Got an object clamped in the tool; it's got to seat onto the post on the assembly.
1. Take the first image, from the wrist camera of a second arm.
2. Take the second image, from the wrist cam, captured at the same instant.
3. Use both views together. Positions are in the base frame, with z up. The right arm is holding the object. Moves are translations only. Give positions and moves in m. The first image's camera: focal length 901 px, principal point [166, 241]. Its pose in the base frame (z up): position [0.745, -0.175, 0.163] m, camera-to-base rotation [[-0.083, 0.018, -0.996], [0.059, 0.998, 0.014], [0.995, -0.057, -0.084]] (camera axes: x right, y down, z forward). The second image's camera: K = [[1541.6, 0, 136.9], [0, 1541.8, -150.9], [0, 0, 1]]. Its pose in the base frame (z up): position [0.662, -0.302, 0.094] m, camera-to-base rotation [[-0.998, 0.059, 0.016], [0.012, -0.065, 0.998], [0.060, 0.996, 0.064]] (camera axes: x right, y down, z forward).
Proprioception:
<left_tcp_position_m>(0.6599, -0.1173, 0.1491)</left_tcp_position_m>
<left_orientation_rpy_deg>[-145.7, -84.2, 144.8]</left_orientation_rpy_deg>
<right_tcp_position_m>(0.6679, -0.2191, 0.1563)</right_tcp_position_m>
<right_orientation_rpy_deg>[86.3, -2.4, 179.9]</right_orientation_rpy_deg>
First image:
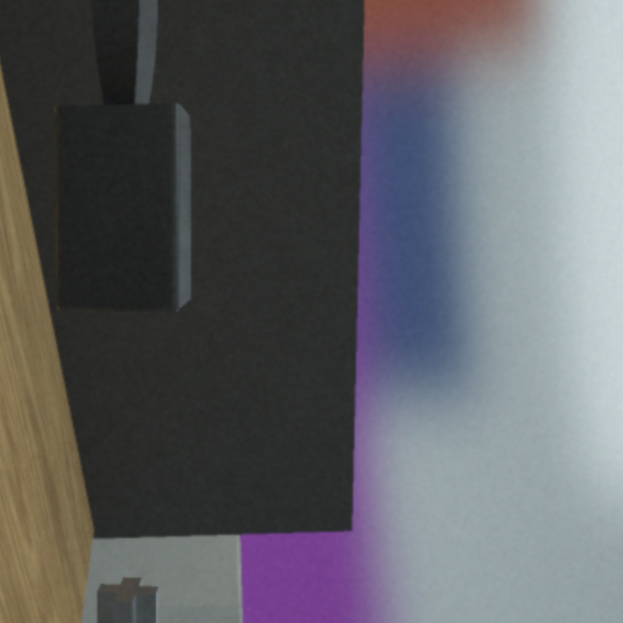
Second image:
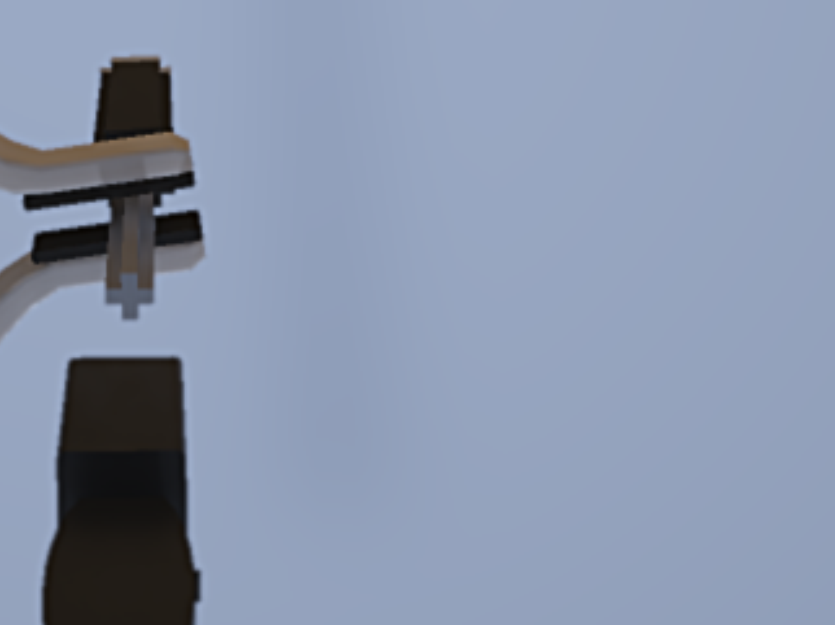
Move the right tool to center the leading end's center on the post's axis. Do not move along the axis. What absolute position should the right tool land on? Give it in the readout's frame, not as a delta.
(0.6679, -0.2191, 0.1563)

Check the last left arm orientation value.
[-145.7, -84.2, 144.8]

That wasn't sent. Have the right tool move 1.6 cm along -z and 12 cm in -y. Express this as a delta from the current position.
(0.0000, -0.1200, -0.0160)
